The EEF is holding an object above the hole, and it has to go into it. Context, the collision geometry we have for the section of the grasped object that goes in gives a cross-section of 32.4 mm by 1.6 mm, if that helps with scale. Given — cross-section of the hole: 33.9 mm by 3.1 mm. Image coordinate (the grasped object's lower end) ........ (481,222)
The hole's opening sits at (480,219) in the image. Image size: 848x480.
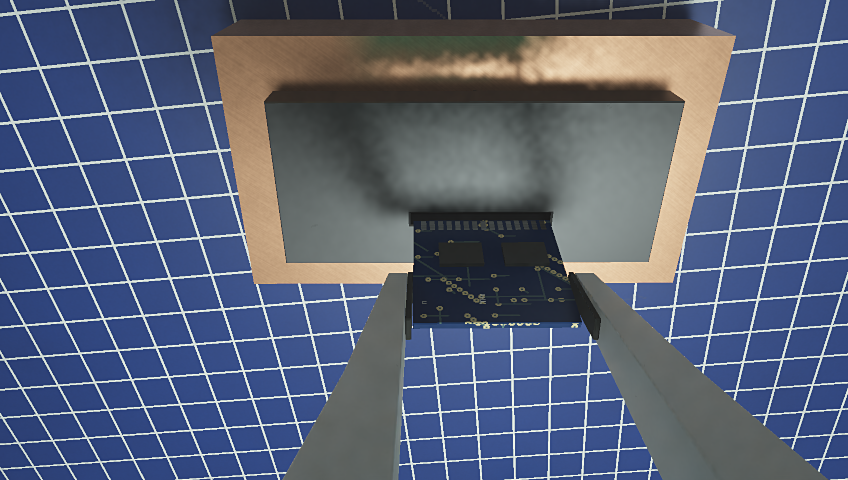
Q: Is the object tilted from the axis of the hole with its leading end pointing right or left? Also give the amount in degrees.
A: Right, 2 degrees

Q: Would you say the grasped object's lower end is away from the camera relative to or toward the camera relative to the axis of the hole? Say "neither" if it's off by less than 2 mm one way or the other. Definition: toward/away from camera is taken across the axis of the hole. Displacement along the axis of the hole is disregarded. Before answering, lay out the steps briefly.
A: Leading end at (481,222), hole at (480,219)
Gap along the axis ≈ 1.8 mm
Pushed straight in, it lands at (480,219)
Its miss has a component of 0.0 px away from the camera
Scale that way ≈ 3.66 px/mm
Offset = 0.0 / 3.66 = 0.0 mm
Answer: neither

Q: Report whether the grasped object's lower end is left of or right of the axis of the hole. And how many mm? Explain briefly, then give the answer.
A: Leading end at (481,222), hole at (480,219)
Gap along the axis ≈ 1.8 mm
Pushed straight in, it lands at (480,219)
Its miss has a component of 0.0 px left
Scale that way ≈ 4.16 px/mm
Offset = 0.0 / 4.16 = 0.0 mm
Answer: 0.0 mm

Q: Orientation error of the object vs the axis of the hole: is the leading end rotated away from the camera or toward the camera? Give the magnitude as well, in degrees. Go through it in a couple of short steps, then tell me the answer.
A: Leading end at (481,222)
30 mm back along its center line: (495,311)
If it were straight, that would be at (495,294)
The difference has a component of 17.6 px away from the camera
At about 4.16 px/mm, that's 17.6 / 4.16 = 4.2 mm
Its rear end leans asin(4.2 / 30) = 8° that way, so its leading end points toward the camera
Answer: Toward, 8 degrees
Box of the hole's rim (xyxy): [410, 213, 551, 225]
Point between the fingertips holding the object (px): (490,280)
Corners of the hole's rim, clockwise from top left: (410,213), (551,213), (550,224), (410,225)
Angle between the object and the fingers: 16 degrees
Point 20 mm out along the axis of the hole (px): (489,262)
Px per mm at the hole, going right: 4.2
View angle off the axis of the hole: 28 degrees
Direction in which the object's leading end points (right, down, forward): [-0.01, -0.61, 0.79]
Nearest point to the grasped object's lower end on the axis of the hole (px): (481,222)
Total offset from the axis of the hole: 0.0 mm
